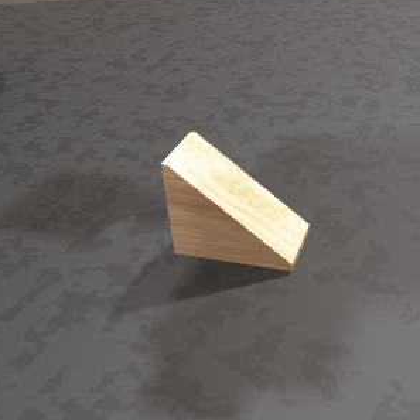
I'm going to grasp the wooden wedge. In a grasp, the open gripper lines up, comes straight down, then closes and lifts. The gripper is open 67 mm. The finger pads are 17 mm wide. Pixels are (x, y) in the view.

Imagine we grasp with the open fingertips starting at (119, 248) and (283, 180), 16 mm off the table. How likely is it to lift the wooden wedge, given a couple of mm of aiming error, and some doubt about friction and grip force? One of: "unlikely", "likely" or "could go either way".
could go either way
